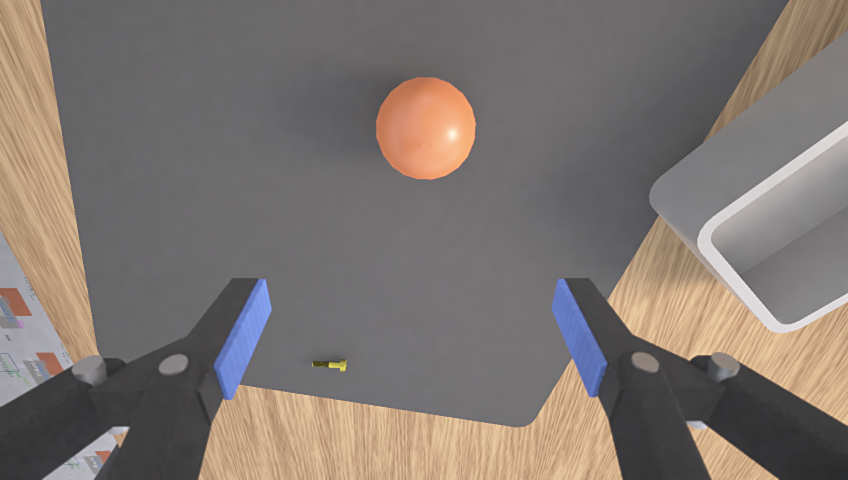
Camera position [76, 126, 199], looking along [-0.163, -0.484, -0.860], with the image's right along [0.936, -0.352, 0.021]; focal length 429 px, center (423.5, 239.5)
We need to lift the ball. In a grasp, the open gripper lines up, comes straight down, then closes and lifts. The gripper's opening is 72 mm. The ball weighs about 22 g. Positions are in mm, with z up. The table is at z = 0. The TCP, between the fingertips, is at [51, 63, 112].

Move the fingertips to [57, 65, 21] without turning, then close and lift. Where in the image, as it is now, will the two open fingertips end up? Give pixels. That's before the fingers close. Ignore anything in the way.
[340, 156] and [506, 157]

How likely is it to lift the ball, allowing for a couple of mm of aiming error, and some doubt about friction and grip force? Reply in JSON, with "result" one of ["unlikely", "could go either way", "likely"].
{"result": "could go either way"}

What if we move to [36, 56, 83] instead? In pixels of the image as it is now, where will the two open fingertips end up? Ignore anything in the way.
[263, 268] and [485, 268]

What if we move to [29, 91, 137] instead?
[39, 301] and [440, 300]
